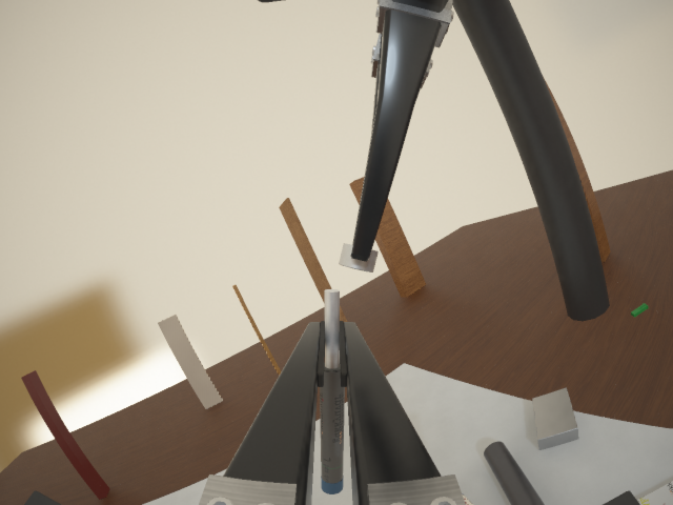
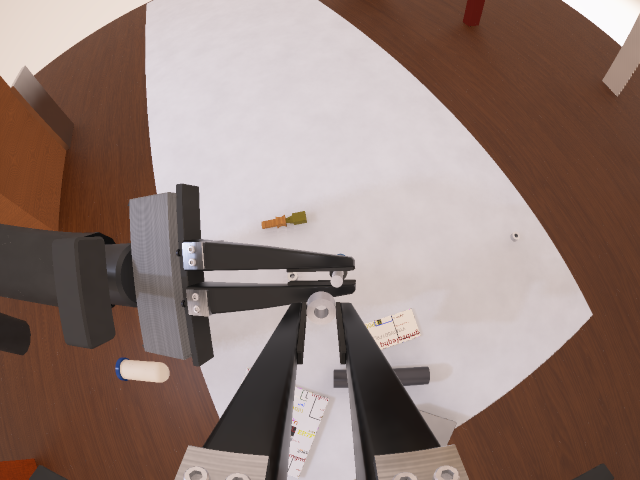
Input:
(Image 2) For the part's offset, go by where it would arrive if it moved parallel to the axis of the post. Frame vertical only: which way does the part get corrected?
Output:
Toward the top

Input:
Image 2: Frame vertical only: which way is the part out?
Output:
Toward the bottom

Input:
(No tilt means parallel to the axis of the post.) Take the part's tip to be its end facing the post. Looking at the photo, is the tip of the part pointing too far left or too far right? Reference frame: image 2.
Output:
It's pointing too far left.

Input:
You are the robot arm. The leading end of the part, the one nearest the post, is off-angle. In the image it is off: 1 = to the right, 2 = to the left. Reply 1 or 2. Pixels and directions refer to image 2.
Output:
2

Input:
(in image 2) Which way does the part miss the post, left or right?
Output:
left

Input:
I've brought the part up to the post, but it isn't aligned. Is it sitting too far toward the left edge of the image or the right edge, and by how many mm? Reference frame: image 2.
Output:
The left edge, 6.9 mm

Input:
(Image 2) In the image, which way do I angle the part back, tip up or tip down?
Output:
Tip down

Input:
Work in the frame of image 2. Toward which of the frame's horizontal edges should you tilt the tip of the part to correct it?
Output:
Toward the bottom edge
